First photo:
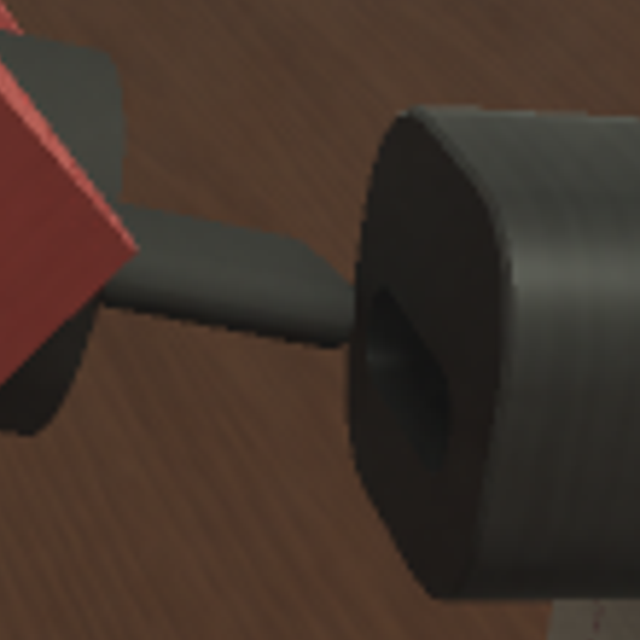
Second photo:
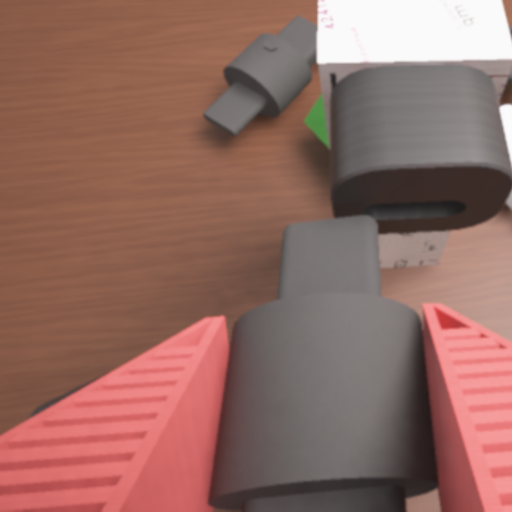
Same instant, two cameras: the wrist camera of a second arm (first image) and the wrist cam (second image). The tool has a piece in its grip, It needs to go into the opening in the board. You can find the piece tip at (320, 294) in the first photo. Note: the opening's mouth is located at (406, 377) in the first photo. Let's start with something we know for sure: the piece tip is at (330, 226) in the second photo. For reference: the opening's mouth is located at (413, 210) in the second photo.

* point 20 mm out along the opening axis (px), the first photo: (148, 373)
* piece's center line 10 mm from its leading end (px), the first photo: (204, 270)
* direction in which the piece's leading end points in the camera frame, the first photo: [0.90, 0.15, 0.40]
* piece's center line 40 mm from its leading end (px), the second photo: (326, 443)
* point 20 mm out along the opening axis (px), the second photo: (423, 306)
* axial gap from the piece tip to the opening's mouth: 2.3 mm
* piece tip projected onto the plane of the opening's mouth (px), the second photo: (330, 215)
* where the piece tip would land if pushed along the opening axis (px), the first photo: (347, 294)
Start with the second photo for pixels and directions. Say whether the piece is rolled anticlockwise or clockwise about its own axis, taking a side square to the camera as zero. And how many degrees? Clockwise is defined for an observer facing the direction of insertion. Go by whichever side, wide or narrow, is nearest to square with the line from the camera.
anticlockwise, 11.8°
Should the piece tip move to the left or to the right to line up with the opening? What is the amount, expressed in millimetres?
right, 17.6 mm
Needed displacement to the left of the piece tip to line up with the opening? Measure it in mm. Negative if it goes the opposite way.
-17.6
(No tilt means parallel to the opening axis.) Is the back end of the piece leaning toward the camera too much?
Yes
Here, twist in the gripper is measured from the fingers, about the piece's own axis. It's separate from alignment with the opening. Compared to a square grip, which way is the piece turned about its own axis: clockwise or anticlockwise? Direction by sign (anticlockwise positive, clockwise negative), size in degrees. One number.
+7.6
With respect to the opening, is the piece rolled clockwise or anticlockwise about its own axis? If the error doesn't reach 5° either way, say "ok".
anticlockwise
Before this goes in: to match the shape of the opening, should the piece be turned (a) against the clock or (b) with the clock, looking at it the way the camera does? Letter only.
b
